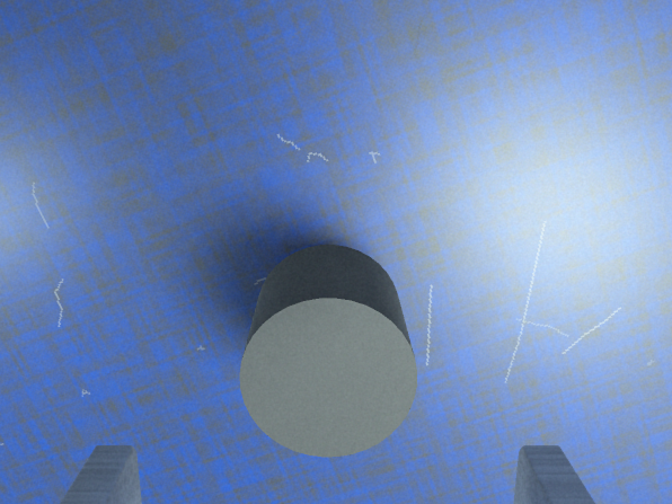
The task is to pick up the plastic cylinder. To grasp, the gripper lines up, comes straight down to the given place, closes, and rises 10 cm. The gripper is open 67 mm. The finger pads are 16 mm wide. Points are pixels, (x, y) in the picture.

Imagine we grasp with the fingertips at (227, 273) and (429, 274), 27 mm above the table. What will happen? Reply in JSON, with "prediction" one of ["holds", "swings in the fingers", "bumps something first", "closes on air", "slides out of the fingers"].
{"prediction": "slides out of the fingers"}
